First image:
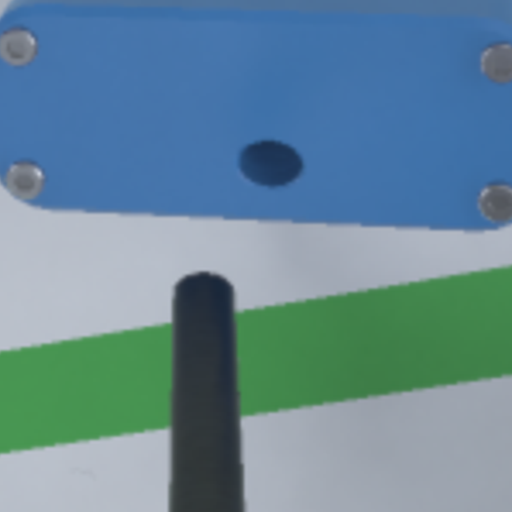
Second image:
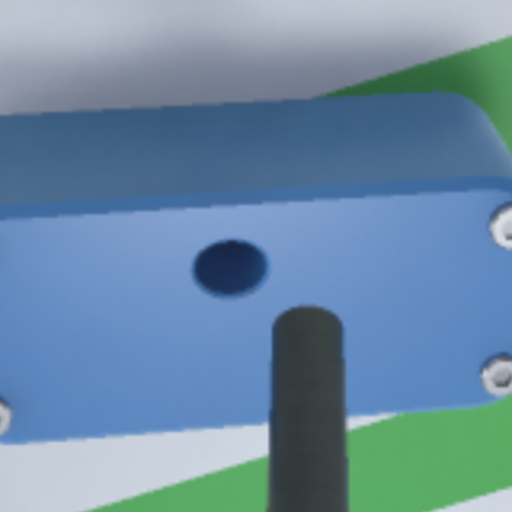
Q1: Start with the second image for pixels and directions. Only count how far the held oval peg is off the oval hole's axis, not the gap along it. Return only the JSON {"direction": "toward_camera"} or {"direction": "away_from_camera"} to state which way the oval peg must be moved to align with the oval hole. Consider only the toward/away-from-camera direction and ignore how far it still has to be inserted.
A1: {"direction": "away_from_camera"}
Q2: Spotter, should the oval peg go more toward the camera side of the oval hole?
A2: No
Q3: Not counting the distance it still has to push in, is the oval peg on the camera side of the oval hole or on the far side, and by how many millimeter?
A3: On the camera side, 3.5 mm.
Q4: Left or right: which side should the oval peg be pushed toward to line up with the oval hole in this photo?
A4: left
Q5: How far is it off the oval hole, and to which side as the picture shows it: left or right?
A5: 6.2 mm to the right
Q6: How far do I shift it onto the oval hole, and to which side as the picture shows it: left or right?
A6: 6.2 mm to the left
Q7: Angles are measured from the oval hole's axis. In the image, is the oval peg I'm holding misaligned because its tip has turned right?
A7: Yes
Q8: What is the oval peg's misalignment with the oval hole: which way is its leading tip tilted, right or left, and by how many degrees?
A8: Right, 8.8 degrees
